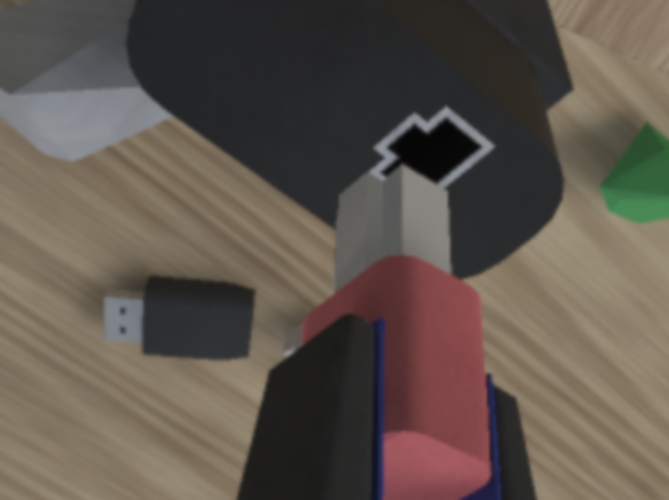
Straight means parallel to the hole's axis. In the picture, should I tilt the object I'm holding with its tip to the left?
Yes
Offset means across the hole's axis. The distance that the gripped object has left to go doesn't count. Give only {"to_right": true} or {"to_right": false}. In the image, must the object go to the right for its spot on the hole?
{"to_right": true}
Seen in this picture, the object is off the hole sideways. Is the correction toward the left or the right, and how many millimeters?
Toward the right, 5.2 mm
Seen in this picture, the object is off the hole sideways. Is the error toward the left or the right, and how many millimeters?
Toward the left, 5.2 mm
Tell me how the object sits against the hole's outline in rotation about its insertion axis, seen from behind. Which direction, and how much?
Counterclockwise, 4.6 degrees
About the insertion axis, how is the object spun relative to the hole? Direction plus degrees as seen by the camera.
CCW 4.6°
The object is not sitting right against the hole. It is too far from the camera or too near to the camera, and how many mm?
Too near to the camera, by 6.3 mm.
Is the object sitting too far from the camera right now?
No
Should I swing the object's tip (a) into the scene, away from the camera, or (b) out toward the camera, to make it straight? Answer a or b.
a
